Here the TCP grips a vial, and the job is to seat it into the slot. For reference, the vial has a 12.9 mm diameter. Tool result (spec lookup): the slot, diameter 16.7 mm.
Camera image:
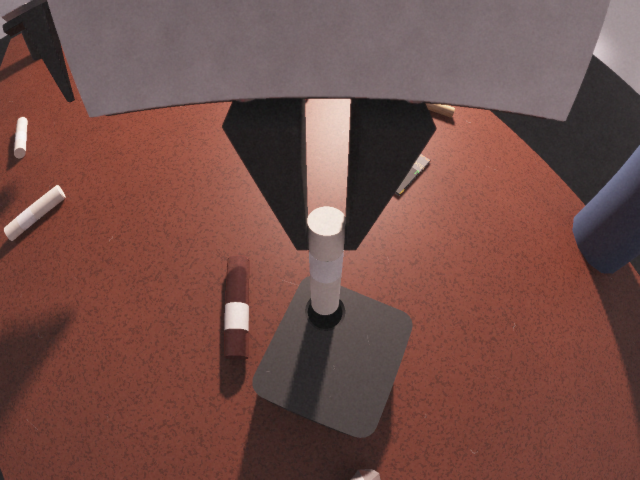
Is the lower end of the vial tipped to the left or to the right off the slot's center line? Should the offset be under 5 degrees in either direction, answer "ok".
Right

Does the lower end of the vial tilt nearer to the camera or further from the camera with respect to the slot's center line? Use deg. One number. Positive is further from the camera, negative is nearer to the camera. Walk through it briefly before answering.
If it were straight, the vial would be seen about 20° from end-on
It's seen about 28° from end-on
Its top leans 28 - 20 = 8° further from the camera, so its lower end points nearer to the camera
=> -8

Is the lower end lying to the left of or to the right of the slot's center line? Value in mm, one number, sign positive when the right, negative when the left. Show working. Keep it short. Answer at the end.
Lower end at [325, 303], slot at [325, 311]
Gap along the axis ≈ 2.5 mm
Pushed straight in, it lands at [324, 305]
Its miss has a component of 2.2 px to the left
Scale that way ≈ 2.1 px/mm
Offset = 2.2 / 2.1 = 1.0 mm
=> -1.0

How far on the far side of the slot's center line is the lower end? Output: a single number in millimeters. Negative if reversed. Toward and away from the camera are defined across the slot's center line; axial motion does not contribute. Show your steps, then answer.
Lower end at [325, 303], slot at [325, 311]
Gap along the axis ≈ 2.5 mm
Pushed straight in, it lands at [324, 305]
Its miss has a component of 5.6 px further from the camera
Scale that way ≈ 1.97 px/mm
Offset = 5.6 / 1.97 = 2.8 mm
=> 2.8

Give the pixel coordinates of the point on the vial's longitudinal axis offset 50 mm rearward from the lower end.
[326, 237]

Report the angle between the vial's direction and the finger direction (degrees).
0 degrees

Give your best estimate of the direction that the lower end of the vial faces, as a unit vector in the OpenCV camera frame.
[0.00, 0.62, 0.78]

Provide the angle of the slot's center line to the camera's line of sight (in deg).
19 degrees

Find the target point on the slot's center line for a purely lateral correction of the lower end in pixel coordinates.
[325, 309]

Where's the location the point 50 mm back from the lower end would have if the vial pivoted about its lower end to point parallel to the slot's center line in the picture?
[337, 255]
